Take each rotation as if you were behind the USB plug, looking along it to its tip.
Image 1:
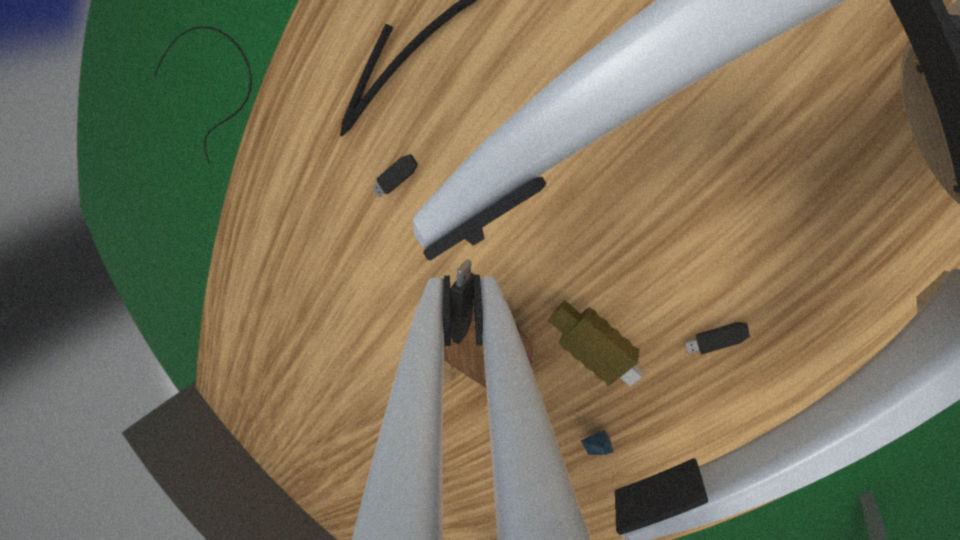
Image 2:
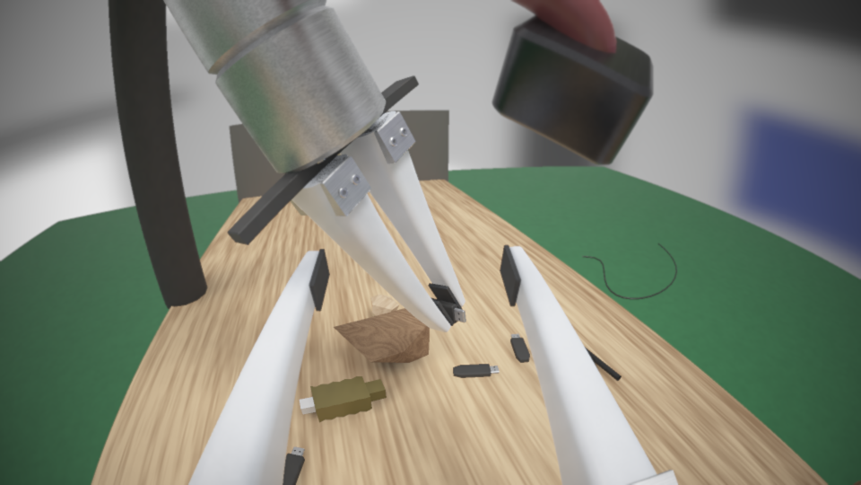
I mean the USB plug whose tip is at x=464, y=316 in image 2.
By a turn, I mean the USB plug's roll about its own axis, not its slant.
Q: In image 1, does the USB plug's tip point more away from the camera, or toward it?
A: toward

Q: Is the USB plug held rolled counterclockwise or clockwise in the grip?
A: counterclockwise

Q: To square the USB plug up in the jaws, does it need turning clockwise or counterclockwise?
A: clockwise
